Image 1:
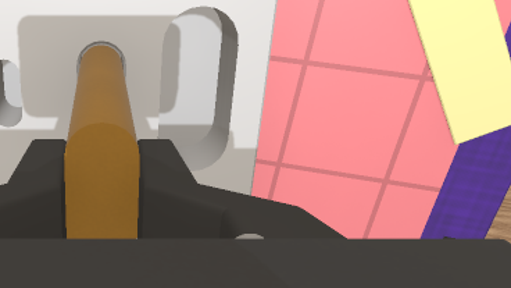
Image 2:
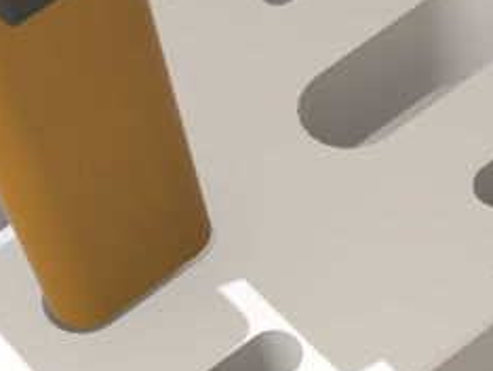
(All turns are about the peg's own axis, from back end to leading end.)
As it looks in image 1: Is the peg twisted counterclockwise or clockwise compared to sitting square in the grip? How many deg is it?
0.0 degrees

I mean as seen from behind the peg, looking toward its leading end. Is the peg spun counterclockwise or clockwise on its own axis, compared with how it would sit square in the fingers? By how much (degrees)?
0.0 degrees
